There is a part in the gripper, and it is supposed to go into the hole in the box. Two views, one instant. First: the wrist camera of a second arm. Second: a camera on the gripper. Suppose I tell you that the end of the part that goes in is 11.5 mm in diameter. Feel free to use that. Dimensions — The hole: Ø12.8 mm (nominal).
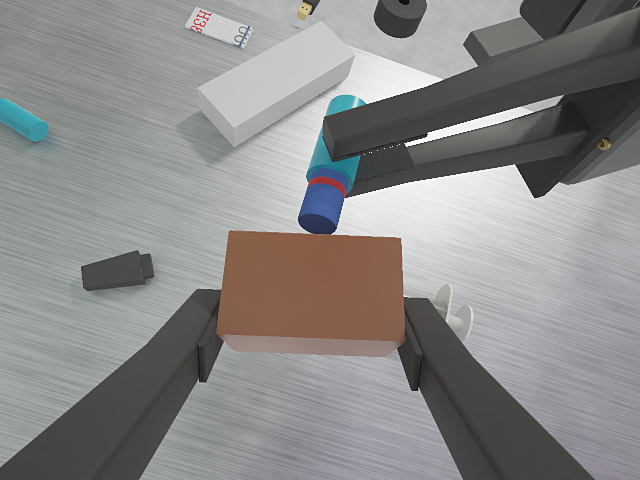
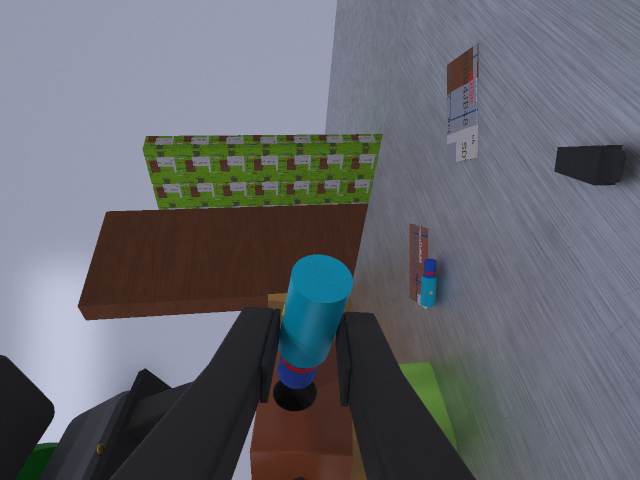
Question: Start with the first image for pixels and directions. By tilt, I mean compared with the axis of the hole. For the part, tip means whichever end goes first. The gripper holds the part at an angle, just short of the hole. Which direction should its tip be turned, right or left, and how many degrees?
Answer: Right, 11 degrees
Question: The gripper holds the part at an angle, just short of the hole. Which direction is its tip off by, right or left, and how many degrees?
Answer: Left, 11 degrees
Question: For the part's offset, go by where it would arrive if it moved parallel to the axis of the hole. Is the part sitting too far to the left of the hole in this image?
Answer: Yes
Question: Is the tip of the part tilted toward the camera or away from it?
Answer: toward
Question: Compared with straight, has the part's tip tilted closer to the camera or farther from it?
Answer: Closer to the camera.
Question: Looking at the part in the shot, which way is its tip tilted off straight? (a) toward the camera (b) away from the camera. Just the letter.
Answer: a
